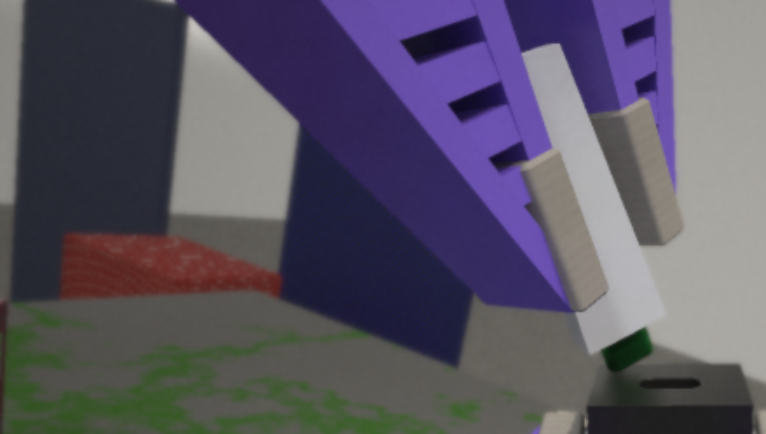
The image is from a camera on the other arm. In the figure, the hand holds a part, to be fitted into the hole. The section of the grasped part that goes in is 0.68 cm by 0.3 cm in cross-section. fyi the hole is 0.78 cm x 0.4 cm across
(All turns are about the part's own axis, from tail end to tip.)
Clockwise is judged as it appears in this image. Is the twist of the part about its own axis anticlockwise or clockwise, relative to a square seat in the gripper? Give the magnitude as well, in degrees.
clockwise, 25.5 deg

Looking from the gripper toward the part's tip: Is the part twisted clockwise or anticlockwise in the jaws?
clockwise

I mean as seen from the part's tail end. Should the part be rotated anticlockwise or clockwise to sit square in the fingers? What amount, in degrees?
anticlockwise, 25.5 deg
